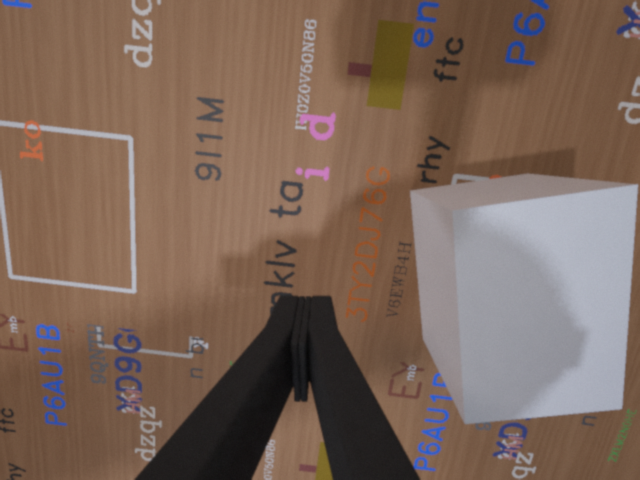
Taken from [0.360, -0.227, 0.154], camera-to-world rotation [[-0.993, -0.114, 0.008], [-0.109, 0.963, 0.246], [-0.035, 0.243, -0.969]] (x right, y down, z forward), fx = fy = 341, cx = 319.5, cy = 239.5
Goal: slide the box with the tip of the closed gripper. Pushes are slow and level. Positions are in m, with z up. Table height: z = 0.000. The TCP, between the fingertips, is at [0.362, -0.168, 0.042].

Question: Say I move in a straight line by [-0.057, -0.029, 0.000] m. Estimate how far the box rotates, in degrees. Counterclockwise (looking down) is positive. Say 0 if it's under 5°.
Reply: -15
